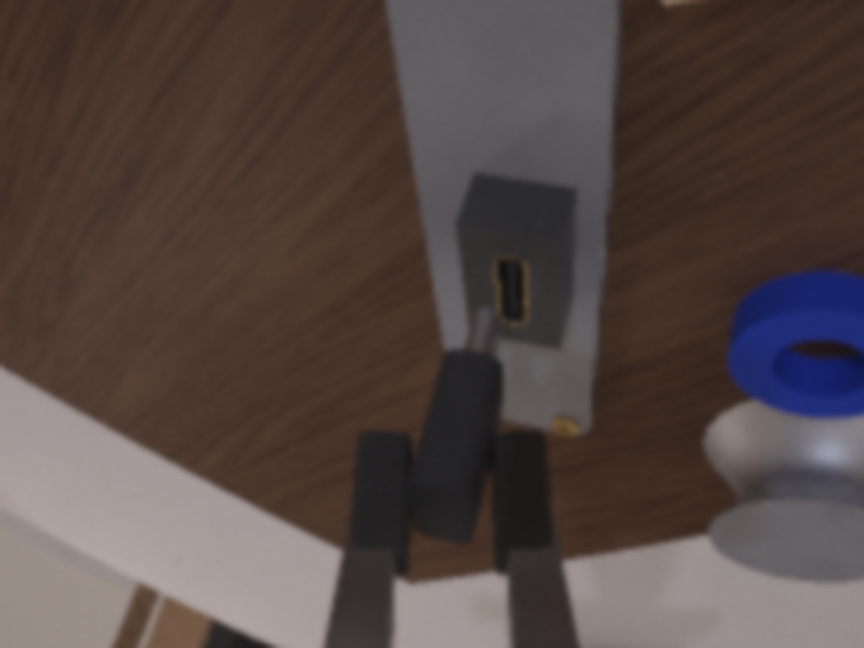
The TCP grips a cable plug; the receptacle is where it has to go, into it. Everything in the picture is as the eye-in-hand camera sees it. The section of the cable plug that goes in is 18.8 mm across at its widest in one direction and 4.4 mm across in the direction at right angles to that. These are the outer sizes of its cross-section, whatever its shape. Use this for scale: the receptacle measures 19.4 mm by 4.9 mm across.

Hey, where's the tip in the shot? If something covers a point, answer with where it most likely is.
(486, 337)

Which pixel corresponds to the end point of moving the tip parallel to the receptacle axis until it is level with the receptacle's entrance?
(499, 297)

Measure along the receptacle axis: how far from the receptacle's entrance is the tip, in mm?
9 mm

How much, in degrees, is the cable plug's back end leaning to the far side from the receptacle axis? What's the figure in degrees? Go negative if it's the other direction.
0.4

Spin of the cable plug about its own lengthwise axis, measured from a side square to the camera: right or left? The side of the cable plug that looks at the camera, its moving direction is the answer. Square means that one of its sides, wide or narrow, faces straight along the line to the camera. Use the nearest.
Left

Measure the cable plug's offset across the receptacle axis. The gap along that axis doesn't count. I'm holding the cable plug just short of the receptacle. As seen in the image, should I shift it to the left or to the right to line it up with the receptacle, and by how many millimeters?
To the right, 2 mm

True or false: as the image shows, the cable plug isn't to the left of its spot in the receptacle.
False

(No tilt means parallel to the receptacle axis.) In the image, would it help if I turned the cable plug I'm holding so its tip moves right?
Yes

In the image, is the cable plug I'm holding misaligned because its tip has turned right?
No

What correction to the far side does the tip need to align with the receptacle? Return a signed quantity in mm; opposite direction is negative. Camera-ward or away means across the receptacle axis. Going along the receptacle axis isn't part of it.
-3

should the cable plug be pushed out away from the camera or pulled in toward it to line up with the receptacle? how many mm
pulled in toward the camera, 3 mm

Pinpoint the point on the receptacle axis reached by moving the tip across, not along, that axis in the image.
(499, 332)

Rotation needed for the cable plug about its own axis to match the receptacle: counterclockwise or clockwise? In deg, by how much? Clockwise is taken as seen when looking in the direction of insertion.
Counterclockwise, 3.5 deg

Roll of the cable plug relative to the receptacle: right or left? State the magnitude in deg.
Right, 3.5 deg

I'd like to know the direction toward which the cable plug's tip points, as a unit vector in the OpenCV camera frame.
[0.23, -0.83, 0.50]

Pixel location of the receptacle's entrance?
(511, 291)
